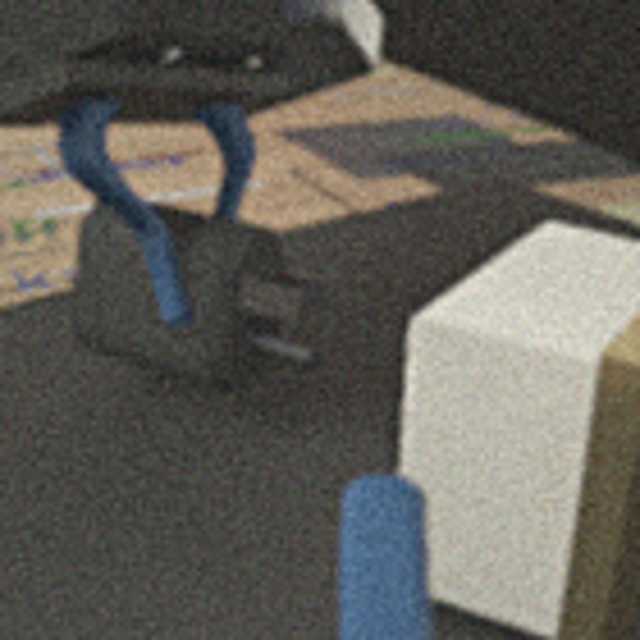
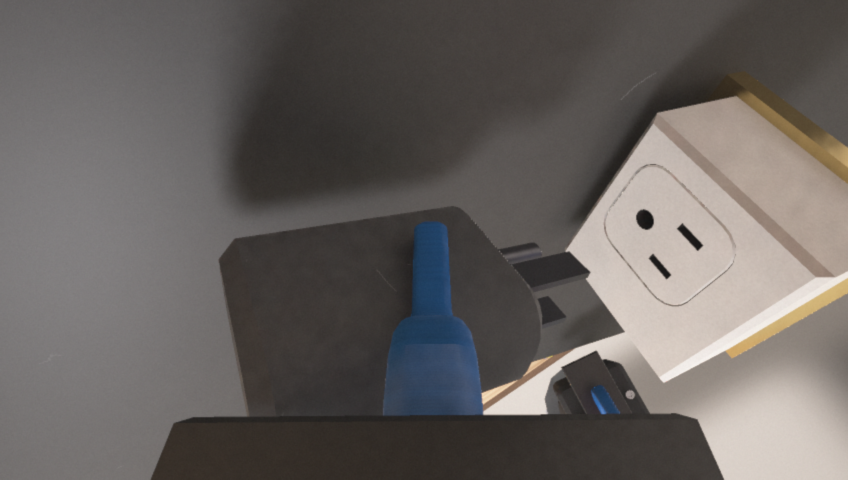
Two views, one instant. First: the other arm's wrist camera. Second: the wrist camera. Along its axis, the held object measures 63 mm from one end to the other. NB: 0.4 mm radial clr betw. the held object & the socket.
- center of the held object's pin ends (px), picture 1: (318, 329)
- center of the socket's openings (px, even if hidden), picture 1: (481, 395)
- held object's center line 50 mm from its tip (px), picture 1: (140, 280)
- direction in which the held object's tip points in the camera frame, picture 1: [0.82, 0.28, -0.50]
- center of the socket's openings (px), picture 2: (660, 236)
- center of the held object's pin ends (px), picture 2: (552, 270)
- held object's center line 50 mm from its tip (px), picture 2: (317, 328)
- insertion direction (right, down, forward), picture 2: [0.90, -0.25, 0.36]
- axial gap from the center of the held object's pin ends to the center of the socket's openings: 38.4 mm
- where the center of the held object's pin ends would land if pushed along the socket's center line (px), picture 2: (678, 226)
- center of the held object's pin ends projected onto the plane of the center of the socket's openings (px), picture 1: (495, 376)
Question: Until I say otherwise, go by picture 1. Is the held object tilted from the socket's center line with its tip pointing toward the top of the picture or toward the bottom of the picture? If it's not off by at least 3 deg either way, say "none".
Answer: none
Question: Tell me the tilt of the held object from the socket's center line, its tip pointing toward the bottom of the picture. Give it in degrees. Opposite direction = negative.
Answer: 1
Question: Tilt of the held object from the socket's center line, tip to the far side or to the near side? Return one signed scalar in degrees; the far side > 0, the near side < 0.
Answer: -6
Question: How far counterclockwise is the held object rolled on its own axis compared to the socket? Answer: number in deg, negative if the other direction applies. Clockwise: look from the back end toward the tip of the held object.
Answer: 12
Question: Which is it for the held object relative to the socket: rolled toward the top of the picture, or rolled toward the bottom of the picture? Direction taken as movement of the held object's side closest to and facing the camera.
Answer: up
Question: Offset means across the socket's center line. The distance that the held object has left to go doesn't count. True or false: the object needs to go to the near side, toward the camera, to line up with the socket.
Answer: True
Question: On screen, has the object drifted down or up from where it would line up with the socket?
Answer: Up
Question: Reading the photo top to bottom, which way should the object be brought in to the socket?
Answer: Toward the bottom
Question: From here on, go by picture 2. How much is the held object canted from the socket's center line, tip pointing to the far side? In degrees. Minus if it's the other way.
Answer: 5
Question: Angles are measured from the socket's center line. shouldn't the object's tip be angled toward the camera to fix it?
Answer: yes
